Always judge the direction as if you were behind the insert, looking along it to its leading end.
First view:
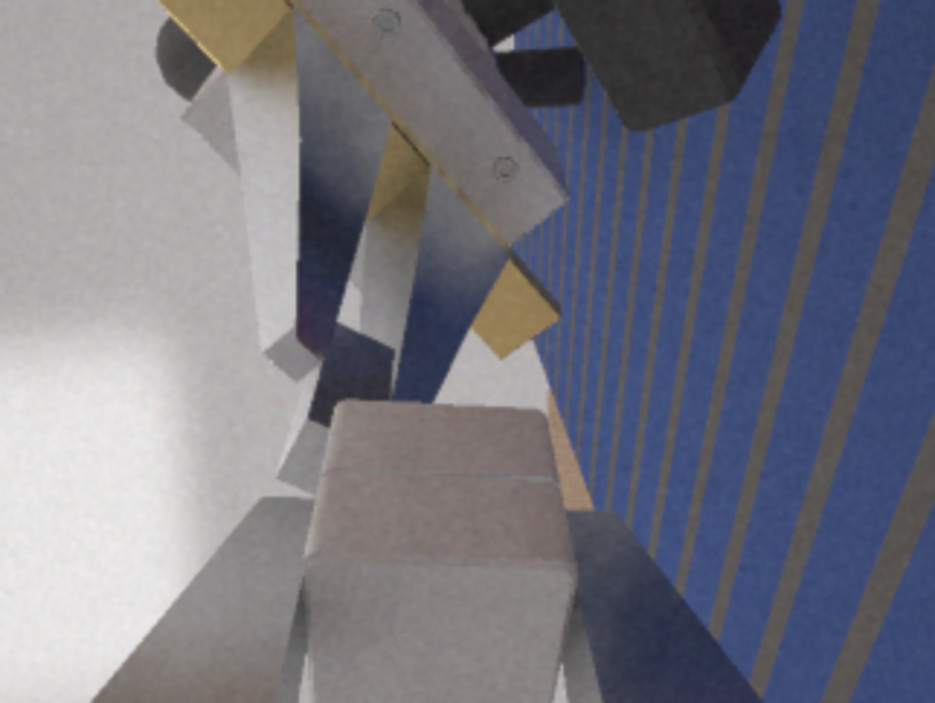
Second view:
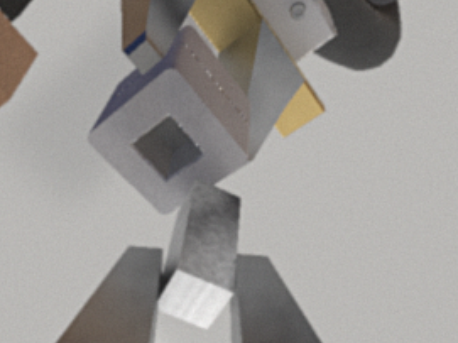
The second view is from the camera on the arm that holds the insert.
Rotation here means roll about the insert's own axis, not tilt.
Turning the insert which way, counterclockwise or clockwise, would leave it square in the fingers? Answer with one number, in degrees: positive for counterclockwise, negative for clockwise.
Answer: 20.5
